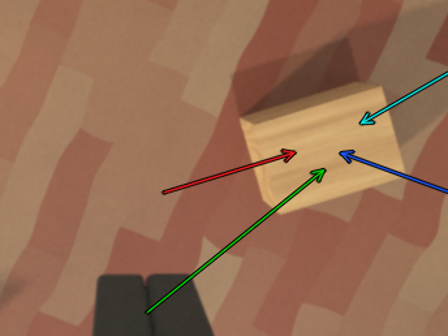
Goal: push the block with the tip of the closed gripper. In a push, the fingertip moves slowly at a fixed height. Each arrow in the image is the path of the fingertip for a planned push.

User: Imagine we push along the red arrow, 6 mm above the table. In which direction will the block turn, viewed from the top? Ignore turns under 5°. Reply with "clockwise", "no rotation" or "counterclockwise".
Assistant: no rotation
